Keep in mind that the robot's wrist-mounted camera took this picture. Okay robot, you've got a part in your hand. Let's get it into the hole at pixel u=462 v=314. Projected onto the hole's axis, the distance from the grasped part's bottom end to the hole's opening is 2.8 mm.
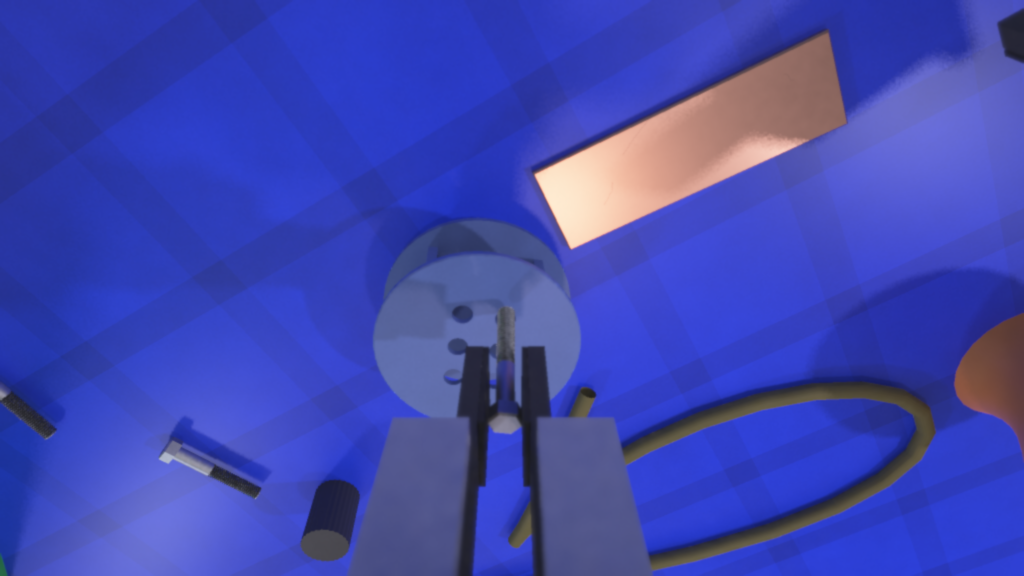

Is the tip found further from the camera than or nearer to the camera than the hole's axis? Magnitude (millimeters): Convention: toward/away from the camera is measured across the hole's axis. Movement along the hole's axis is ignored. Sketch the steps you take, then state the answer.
Tip at (506, 311), hole at (462, 314)
Gap along the axis ≈ 2.8 mm
Pushed straight in, it lands at (505, 306)
Its miss has a component of 6.6 px nearer to the camera
Scale that way ≈ 2.98 px/mm
Offset = 6.6 / 2.98 = 2.2 mm
Final answer: nearer, 2.2 mm
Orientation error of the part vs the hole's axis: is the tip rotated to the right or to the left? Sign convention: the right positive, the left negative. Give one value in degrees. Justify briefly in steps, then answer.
Tip at (506, 311)
30 mm back along its center line: (505, 397)
If it were straight, that would be at (511, 377)
The difference has a component of 6.1 px to the left
At about 4.13 px/mm, that's 6.1 / 4.13 = 1.5 mm
Its back end leans asin(1.5 / 30) = 3° that way, so its tip points to the right
Final answer: 3
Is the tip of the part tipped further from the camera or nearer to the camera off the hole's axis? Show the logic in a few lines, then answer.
If it were straight, the part would be seen about 32° from end-on
It's seen about 44° from end-on
Its back end leans 44 - 32 = 12° further from the camera, so its tip points nearer to the camera
Final answer: nearer
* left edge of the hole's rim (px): (451, 314)
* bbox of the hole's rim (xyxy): [451, 305, 473, 323]
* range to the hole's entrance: 17.4 cm
